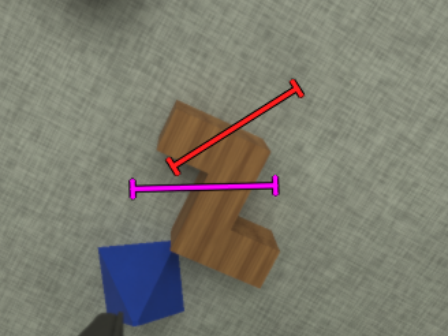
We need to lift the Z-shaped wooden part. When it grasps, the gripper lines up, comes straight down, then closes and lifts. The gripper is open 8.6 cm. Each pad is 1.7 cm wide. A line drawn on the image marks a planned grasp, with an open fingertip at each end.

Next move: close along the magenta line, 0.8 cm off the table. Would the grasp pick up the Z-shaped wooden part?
Yes
